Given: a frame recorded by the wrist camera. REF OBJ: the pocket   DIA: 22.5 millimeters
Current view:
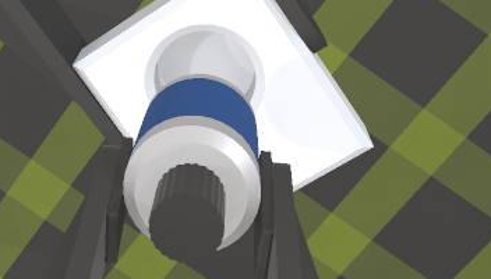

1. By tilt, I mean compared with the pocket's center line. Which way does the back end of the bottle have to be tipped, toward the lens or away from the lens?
Away from the lens
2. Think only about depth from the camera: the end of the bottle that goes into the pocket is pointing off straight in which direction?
Away from the camera
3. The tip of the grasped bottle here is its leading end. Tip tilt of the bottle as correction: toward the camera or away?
As correction, the tip should be tilted 3° toward the camera.
